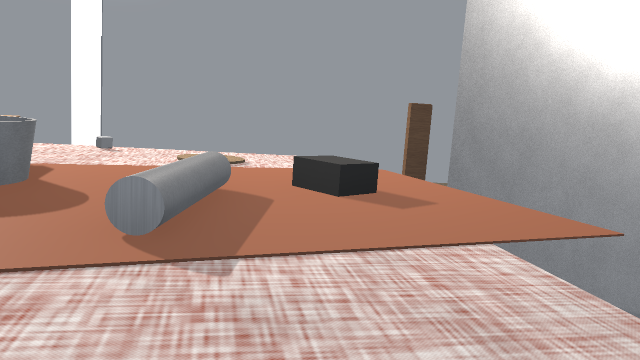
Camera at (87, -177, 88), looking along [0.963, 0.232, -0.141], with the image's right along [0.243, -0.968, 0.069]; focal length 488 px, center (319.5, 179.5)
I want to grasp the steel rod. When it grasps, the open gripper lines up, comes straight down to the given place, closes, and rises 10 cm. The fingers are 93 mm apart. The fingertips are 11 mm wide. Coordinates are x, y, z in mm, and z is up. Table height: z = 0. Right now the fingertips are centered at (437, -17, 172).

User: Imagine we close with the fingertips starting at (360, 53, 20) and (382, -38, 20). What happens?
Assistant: It swings in the fingers, since they grip too far from its center of mass.
